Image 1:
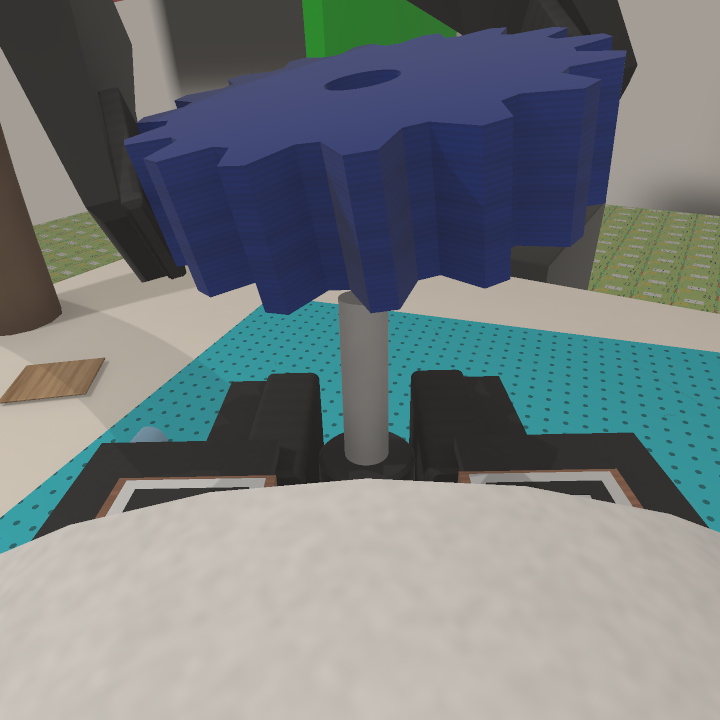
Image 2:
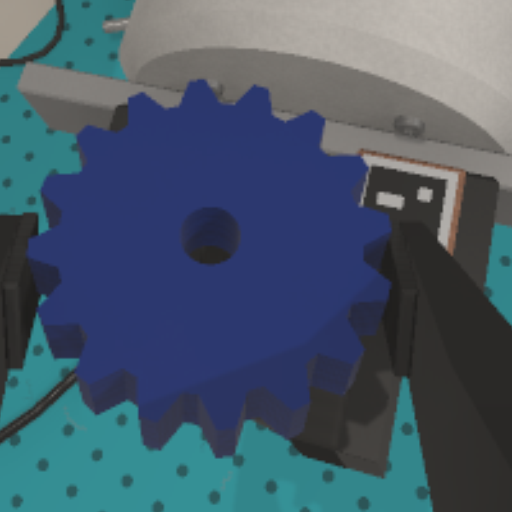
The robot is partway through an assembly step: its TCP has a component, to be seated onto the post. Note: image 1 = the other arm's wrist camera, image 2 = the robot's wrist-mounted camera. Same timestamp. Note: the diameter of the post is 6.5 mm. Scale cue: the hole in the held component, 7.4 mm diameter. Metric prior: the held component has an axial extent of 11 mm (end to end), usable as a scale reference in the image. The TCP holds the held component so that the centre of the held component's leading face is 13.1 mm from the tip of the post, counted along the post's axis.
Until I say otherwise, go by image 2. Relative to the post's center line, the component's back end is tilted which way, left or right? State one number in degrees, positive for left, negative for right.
-11.3

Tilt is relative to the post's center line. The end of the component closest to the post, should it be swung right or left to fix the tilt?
It should be swung right.

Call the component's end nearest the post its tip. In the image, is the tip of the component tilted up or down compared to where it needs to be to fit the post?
down

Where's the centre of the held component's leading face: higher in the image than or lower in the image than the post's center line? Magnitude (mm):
7.1 mm higher

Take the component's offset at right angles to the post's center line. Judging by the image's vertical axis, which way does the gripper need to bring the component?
Down
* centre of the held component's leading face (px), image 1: [379, 198]
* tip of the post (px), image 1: [363, 296]
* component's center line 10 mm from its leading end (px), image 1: [364, 96]
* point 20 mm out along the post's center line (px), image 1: [359, 127]
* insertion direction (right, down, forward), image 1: [0.02, 0.91, 0.42]
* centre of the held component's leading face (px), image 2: [209, 272]
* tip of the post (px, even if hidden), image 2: [229, 345]
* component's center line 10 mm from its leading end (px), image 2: [210, 240]
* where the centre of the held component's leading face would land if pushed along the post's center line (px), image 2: [227, 291]
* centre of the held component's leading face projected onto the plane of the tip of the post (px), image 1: [380, 314]

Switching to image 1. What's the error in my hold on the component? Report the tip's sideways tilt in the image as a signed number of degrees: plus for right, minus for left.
7.8°

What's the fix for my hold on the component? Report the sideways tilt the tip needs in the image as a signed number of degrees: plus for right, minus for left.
-7.8°
